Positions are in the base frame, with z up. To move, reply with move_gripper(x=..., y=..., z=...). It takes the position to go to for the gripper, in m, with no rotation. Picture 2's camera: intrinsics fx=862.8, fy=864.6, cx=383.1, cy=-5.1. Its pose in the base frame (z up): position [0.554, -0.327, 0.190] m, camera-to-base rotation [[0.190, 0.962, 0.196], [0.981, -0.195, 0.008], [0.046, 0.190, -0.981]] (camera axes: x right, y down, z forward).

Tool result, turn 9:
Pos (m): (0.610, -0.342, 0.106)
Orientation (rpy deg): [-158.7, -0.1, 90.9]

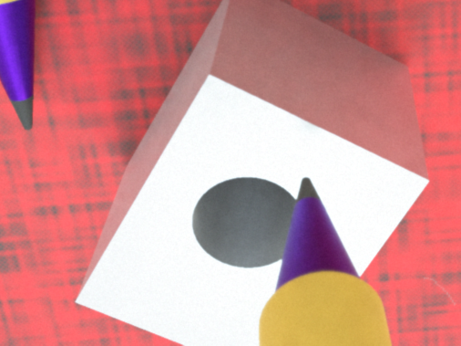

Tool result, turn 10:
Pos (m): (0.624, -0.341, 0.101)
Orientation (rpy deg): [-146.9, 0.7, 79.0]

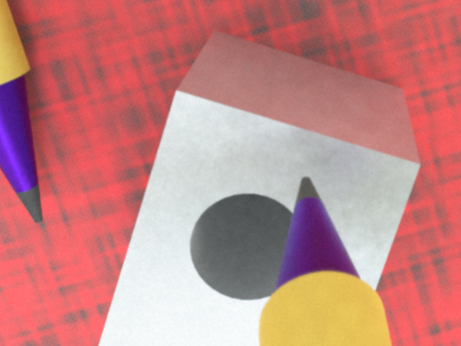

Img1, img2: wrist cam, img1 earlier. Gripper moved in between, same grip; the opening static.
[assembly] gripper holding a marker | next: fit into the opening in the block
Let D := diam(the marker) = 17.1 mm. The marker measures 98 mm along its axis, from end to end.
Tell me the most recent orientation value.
[-146.9, 0.7, 79.0]
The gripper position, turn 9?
(0.610, -0.342, 0.106)
